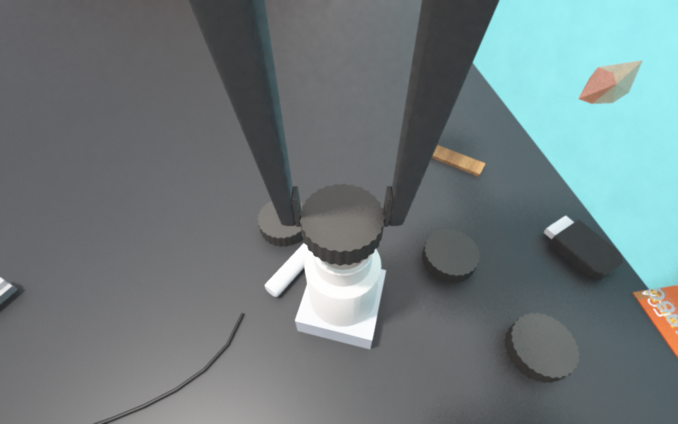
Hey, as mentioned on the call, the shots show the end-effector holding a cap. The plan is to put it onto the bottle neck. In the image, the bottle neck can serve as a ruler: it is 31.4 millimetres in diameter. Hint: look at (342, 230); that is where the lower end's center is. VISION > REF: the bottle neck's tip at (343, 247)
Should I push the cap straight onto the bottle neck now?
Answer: Yes. It's lined up and straight, so push it straight on.
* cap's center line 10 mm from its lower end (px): (342, 217)
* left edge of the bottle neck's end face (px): (313, 247)
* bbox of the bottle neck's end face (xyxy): [314, 224, 372, 273]
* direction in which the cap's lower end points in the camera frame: [0.00, 0.61, 0.79]
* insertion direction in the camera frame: [0.00, 0.61, 0.79]
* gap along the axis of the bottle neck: 16.4 mm
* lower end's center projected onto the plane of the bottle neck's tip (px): (342, 248)
